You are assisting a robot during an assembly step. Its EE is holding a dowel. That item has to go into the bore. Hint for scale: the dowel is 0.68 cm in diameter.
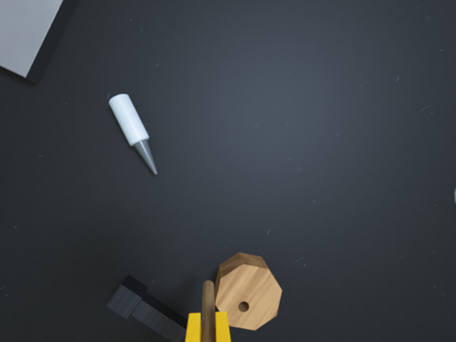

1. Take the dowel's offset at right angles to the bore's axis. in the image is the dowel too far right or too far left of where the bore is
too far left
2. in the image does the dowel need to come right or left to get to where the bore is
right
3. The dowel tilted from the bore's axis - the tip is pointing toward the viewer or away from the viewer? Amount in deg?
Toward, 6°
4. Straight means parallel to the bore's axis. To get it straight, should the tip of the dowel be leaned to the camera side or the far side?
Lean it 6° to the far side.
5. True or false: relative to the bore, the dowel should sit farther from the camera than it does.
True
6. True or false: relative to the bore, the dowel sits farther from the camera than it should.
False
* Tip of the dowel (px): (208, 285)
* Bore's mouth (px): (243, 307)
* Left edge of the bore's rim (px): (238, 307)
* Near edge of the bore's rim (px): (243, 301)
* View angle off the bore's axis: 28°
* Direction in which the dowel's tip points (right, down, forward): [-0.07, -0.12, 0.99]
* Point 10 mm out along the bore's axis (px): (245, 314)
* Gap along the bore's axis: 22 mm
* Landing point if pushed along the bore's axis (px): (208, 272)
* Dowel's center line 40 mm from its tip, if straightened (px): (208, 321)
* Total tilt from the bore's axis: 6°
